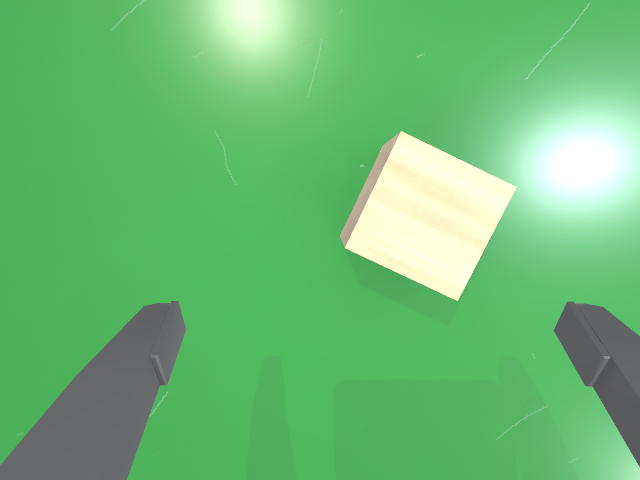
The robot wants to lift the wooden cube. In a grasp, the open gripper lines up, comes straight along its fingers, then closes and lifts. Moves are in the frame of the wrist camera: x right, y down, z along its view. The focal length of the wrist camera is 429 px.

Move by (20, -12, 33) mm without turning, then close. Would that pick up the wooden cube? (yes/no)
no

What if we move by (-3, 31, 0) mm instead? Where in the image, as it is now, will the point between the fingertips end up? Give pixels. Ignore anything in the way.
(358, 463)

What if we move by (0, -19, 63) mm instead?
(350, 231)

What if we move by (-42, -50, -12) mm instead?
(142, 48)

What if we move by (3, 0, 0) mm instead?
(384, 315)

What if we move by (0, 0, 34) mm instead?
(356, 294)

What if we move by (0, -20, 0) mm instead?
(370, 219)

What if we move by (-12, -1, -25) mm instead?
(311, 338)

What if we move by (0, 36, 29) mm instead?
(358, 427)
